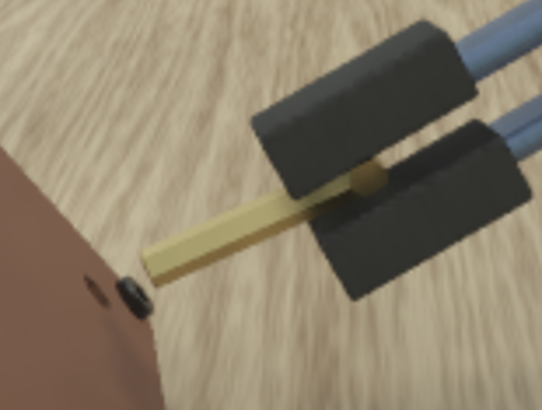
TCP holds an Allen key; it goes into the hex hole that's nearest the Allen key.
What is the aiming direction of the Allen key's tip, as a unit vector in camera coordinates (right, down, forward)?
[-0.91, 0.41, -0.04]
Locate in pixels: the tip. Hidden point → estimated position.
(146, 270)
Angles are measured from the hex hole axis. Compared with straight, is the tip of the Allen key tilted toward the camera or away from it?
The tip is tilted 7.1° toward the camera.
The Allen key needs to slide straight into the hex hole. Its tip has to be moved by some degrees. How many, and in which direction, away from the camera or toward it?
7.1 degrees, away from the camera.
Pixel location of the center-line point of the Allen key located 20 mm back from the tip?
(287, 207)
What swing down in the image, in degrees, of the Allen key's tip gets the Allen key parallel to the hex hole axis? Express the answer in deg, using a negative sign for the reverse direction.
12.7
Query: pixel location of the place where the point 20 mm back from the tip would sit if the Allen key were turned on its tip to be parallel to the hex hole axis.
(269, 178)
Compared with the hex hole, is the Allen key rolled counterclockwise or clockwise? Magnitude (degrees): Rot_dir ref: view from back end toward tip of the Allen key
Can't tell exactly from this view: somewhere between 18.0° clockwise and 21.0° counterclockwise. A closer look or another angle would help.
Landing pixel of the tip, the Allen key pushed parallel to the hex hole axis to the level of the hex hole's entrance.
(100, 305)
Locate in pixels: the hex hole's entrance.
(97, 293)
